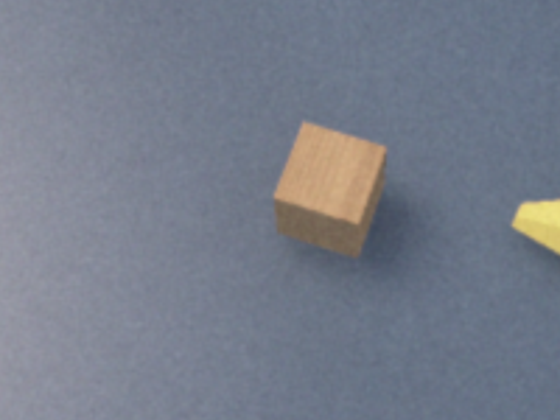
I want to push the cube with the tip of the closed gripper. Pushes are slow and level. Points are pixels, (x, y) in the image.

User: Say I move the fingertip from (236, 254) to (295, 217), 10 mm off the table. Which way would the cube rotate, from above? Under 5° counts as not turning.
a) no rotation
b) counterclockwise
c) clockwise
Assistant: c
